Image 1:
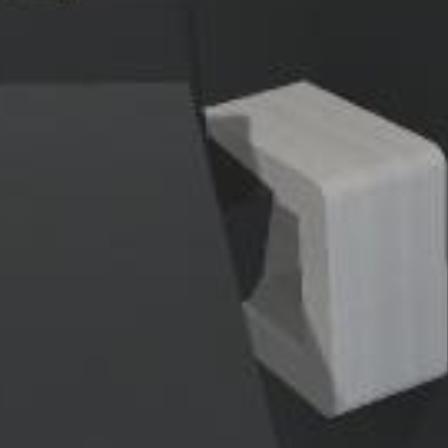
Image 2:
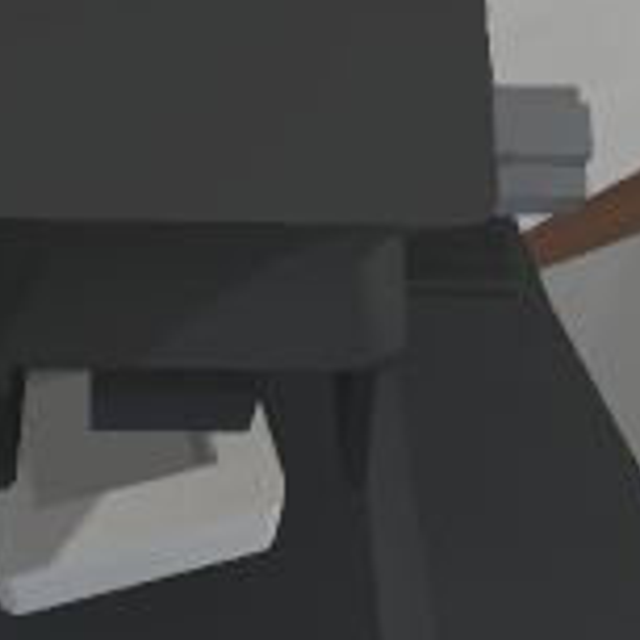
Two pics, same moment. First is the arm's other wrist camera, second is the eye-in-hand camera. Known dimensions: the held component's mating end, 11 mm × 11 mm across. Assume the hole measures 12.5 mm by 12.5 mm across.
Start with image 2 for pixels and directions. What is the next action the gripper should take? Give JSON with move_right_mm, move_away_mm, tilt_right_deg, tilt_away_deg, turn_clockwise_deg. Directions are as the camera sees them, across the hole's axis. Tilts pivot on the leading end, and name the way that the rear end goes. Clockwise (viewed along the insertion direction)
{"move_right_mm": -4.8, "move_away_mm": -2.2, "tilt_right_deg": -1, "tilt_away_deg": 6, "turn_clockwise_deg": -15}
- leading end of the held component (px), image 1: (236, 205)
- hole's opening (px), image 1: (259, 259)
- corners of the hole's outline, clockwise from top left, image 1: (218, 169), (295, 219), (302, 352), (228, 293)
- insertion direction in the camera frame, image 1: [0.91, -0.26, 0.32]
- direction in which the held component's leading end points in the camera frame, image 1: [0.86, -0.30, 0.41]
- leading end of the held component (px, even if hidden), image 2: (169, 362)
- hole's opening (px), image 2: (103, 399)
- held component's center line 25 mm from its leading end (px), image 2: (184, 251)
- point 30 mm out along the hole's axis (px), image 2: (92, 218)
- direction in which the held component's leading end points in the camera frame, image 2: [-0.03, 0.35, 0.93]
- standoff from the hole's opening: 0.001 m
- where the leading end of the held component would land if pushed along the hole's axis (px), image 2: (169, 369)
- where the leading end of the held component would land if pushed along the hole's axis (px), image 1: (249, 201)

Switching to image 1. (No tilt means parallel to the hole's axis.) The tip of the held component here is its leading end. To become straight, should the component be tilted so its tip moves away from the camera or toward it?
It should be tilted so its tip moves toward the camera.

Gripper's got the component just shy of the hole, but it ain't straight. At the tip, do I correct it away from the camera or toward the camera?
Toward

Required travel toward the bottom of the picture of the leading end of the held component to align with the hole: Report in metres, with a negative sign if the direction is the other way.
+0.005

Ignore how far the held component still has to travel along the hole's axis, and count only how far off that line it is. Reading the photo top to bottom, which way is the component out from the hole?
Toward the top
